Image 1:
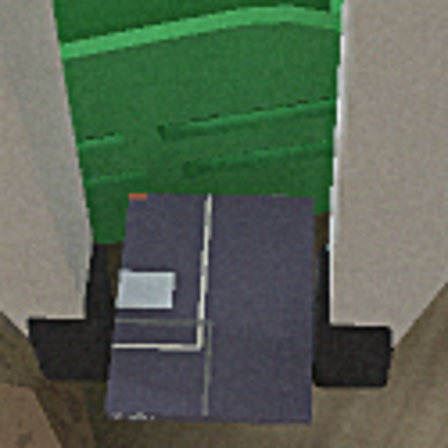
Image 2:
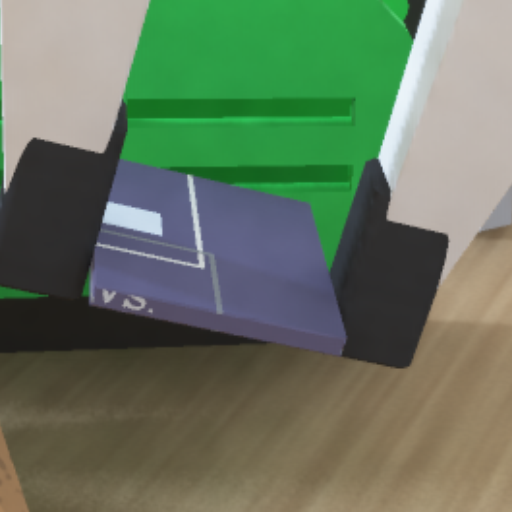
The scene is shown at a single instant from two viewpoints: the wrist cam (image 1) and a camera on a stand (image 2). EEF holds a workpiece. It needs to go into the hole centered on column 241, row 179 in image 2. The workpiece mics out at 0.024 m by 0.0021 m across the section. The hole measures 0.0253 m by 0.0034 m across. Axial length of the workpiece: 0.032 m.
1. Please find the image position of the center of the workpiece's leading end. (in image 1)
(221, 198)
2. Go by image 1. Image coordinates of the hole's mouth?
(266, 157)
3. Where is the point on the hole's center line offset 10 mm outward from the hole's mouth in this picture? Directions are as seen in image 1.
(264, 216)
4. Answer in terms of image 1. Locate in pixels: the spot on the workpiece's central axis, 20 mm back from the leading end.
(213, 330)
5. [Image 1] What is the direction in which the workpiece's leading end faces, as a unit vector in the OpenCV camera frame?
[0.03, -0.84, 0.55]
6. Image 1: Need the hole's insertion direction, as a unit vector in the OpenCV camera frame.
[0.03, -0.84, 0.55]
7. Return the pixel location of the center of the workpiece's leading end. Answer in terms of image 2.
(200, 186)
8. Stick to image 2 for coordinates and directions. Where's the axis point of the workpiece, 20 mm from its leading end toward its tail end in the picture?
(212, 266)
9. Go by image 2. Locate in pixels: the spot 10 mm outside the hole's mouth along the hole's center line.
(249, 216)
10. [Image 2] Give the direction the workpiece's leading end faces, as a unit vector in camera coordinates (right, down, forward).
[-0.20, -0.44, 0.88]
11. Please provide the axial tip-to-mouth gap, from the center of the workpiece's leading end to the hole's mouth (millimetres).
8.3
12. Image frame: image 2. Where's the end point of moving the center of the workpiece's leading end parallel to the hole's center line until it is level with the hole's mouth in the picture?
(196, 157)
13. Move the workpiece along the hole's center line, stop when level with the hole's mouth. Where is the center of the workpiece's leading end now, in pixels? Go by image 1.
(224, 150)
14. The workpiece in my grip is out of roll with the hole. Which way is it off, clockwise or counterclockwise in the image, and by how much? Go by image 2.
Clockwise, by 15°.
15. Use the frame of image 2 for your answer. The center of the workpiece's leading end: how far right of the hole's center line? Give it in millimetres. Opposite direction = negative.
-4.5
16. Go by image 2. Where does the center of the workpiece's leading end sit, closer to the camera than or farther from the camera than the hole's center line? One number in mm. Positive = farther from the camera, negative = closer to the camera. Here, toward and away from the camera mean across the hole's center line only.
-3.6
